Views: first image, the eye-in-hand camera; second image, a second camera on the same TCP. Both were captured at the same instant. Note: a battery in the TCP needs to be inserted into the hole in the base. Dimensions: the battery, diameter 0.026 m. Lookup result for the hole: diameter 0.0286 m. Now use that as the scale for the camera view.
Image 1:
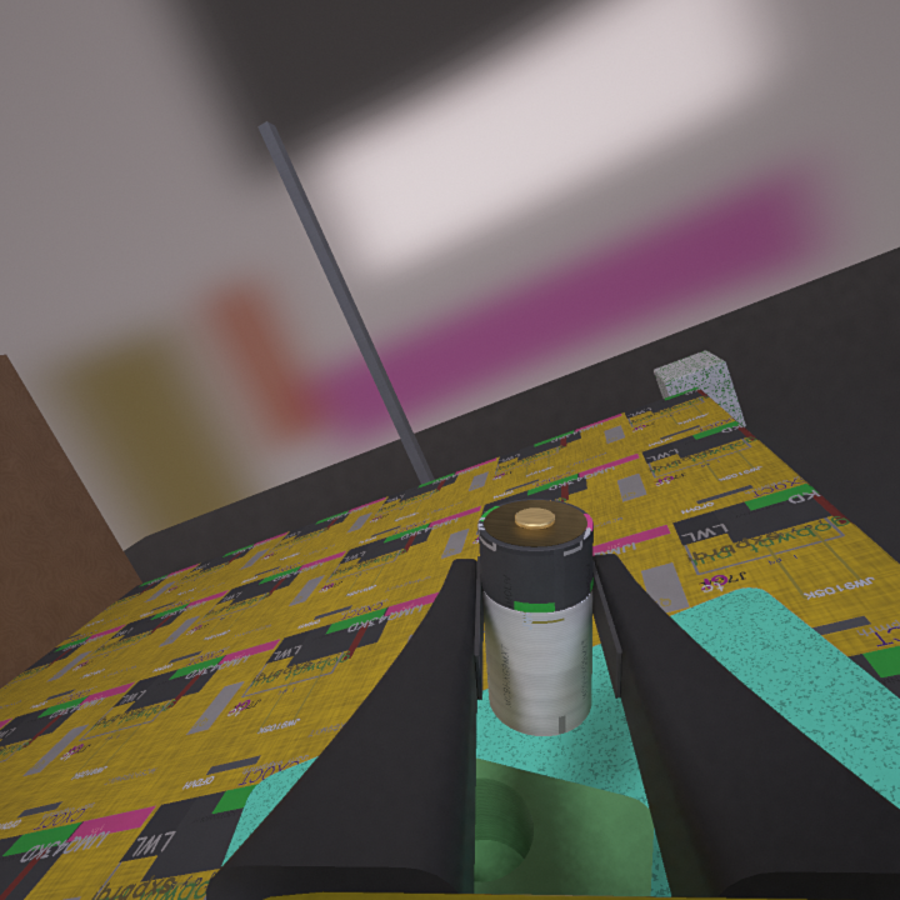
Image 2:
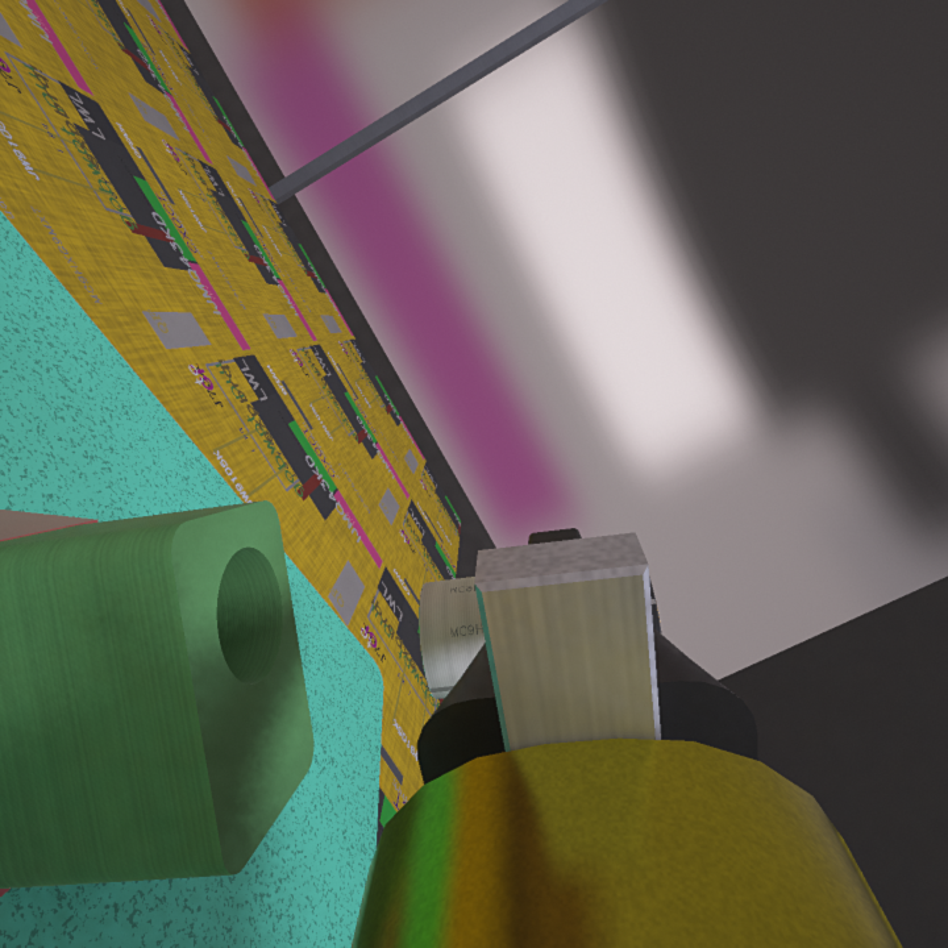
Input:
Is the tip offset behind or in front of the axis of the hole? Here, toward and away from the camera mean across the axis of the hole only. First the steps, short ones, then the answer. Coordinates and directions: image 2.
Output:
Image 2: tip at [430, 639], hole at [253, 614]
Image 1: tip at [539, 697], hole at [479, 825]
Let g be the gap along the axis, d the offset away from image 2's camera, and s the offset downward in image 2
s ≈ 9.5 mm
In image 2 it looks 38.1 mm out along the axis: 0.89 g + 0.46 d - 0.02 s = 38.1
In image 1 it looks 18.0 mm across the axis (right is positive): 0.62 d + 0.78 s = 18.0
Solving: g = 34.2 mm, d = 17.1 mm
So: Behind

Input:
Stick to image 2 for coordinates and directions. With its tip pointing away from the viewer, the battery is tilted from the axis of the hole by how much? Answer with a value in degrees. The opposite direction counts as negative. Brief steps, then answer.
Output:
Tip at [430, 639]
50 mm back along its center line: [649, 614]
If it were straight, that would be at [650, 617]
The difference has a component of 0.7 px away from the viewer
At about 0.63 px/mm, that's 0.7 / 0.63 = 1.1 mm
Its tail end leans asin(1.1 / 50) = 1° that way, so its tip points toward the viewer
So: -1

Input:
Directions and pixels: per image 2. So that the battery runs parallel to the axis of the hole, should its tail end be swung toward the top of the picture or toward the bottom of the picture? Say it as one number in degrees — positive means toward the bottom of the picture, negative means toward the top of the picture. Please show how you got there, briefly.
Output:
Tip at [430, 639]
50 mm back along its center line: [649, 614]
If it were straight, that would be at [650, 617]
The difference has a component of 2.9 px toward the top of the picture
At about 4.65 px/mm, that's 2.9 / 4.65 = 0.6 mm
Its tail end leans asin(0.6 / 50) = 1° that way, so its tip points toward the bottom of the picture
So: 1

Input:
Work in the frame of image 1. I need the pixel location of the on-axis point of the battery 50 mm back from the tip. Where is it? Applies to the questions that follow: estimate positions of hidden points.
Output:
[534, 521]

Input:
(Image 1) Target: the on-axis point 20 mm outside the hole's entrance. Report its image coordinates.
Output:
[474, 769]

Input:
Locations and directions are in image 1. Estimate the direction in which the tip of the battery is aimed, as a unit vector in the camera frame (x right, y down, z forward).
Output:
[0.07, 0.94, 0.33]

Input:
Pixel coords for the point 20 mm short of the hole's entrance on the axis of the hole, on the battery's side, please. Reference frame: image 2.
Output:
[343, 604]

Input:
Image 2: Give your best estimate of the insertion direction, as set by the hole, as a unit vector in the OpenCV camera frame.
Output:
[-0.99, 0.13, 0.11]

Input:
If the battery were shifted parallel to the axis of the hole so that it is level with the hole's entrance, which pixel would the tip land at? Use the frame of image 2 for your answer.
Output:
[288, 653]

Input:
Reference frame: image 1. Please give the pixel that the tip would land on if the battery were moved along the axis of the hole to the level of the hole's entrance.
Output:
[542, 794]

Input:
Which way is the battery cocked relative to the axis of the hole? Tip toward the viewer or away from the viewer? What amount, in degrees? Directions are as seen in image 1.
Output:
Toward, 1°
